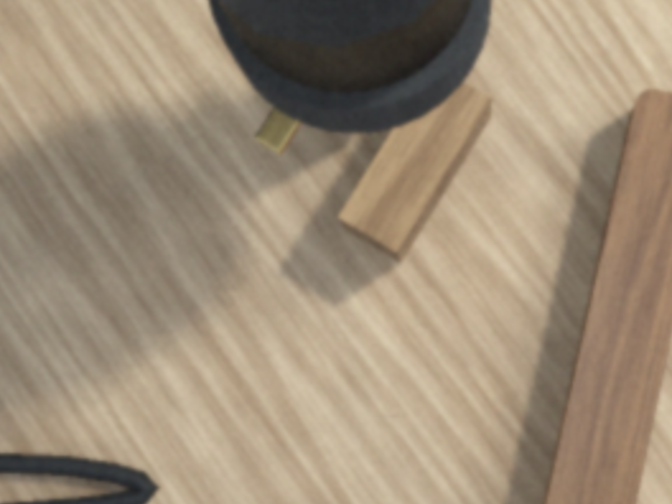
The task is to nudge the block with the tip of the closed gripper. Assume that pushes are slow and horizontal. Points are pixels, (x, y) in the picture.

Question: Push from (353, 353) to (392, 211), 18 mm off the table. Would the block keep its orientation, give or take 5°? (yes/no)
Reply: yes
